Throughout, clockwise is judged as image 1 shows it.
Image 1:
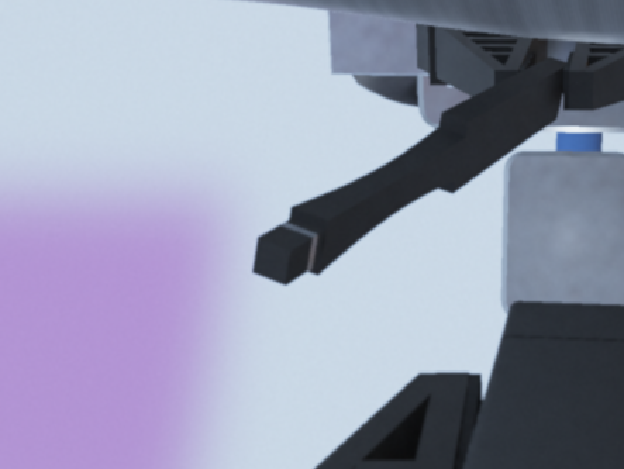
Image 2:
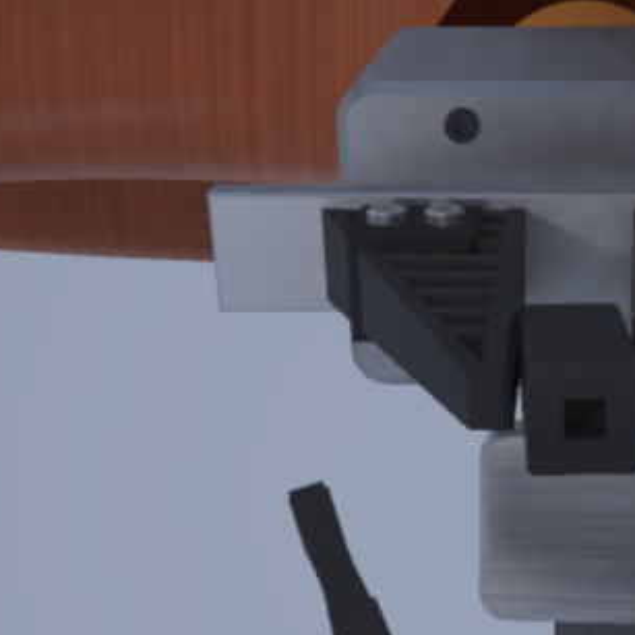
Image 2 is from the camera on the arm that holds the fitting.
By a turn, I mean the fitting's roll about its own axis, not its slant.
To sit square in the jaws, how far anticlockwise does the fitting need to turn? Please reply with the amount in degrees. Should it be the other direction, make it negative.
14.0
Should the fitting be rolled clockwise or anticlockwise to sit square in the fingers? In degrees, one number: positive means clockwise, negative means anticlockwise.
-14.0
